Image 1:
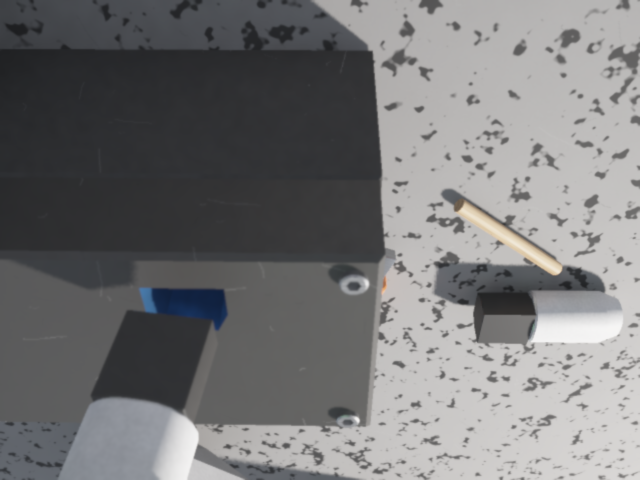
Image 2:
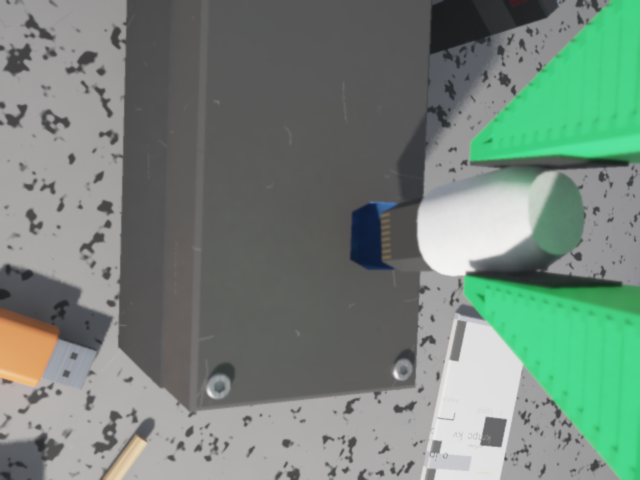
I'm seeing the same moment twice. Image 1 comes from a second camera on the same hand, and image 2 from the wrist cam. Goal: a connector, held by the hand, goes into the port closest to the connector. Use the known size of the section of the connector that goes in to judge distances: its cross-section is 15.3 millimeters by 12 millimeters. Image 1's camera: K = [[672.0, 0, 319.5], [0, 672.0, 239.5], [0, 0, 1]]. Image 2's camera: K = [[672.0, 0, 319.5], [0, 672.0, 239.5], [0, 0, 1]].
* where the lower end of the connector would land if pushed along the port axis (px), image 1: (183, 299)
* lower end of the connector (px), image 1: (175, 333)
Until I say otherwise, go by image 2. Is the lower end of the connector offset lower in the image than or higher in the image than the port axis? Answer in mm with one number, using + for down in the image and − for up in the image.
-0.4
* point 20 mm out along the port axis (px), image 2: (425, 240)
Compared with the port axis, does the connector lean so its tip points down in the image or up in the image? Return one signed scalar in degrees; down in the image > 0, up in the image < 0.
+7
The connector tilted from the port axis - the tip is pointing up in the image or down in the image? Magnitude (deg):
down, 7 deg
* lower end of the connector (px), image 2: (404, 237)
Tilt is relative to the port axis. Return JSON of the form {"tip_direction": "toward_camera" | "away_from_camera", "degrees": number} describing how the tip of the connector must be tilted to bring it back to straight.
{"tip_direction": "toward_camera", "degrees": 4}
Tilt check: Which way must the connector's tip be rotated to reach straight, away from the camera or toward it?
The tip must be rotated 4° toward the camera.
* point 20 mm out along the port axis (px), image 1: (167, 400)
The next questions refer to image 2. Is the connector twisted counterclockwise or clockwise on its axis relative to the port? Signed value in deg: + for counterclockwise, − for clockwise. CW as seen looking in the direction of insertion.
0
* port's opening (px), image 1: (186, 310)
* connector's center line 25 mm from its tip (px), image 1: (128, 466)
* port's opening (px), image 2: (373, 236)
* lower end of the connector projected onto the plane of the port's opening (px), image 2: (384, 235)
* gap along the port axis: 8.0 mm
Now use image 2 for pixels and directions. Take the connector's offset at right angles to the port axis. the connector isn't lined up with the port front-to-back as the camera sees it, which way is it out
back, away from the camera
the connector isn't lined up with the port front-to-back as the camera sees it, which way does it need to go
forward, toward the camera
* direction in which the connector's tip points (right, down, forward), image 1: [0.15, -0.73, 0.67]
